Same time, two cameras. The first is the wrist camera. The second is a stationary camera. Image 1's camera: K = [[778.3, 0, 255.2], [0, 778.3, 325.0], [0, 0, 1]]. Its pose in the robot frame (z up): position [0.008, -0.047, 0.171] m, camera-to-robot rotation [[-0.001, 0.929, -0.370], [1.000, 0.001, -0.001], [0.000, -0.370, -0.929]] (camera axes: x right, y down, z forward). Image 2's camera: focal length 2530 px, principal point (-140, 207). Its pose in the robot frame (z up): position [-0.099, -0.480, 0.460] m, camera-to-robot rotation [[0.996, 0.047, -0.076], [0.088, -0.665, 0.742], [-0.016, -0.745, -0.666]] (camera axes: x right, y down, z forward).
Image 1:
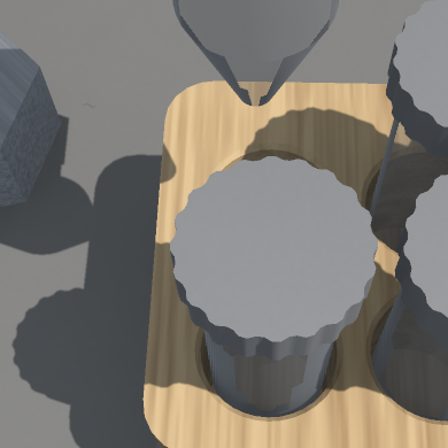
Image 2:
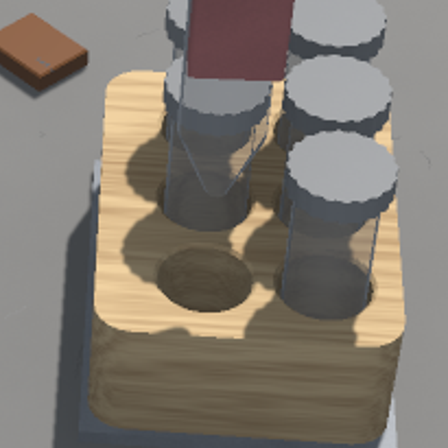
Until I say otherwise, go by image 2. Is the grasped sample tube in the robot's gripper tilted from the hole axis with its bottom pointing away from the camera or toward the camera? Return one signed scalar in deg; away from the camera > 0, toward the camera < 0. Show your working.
If it were straight, the grasped sample tube would be seen about 49° from end-on
It's seen about 49° from end-on
Its upper end leans 49 - 49 = 0°
So: 0
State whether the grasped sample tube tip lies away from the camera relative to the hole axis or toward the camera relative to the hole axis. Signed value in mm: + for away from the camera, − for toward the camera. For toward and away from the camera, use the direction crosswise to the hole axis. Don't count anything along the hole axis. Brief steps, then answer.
Image 2: bottom at (215, 189), hole at (205, 276)
Image 1: bottom at (255, 91), hole at (271, 200)
Let g be the gap along the axis, d the offset away from image 2's camera, and s the offset to the right in image 2
s ≈ 0.4 mm
In image 2 it looks 19.7 mm out along the axis: 0.73 g + 0.68 d = 19.7
In image 1 it looks -2.7 mm across the axis (right is positive): 1.0 d - 0.05 s = -2.7
Solving: g = 29.5 mm, d = -2.7 mm
So: -2.7
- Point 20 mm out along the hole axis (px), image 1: (273, 132)
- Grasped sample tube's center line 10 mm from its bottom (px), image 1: (255, 41)
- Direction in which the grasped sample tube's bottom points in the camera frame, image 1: [0.00, 0.37, 0.93]
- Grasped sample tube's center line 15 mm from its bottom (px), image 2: (221, 139)
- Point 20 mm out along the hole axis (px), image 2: (211, 213)
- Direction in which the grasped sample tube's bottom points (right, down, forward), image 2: [0.02, 0.75, 0.67]
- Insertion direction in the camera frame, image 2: [0.02, 0.75, 0.67]
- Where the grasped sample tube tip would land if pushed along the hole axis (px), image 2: (206, 285)
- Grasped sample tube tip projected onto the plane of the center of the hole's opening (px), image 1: (255, 201)
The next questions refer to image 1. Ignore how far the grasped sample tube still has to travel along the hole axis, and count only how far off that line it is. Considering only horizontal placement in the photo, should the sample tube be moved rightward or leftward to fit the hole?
It should be moved rightward.
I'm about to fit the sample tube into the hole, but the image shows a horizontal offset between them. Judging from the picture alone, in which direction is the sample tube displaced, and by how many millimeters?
Left, 2.7 mm.
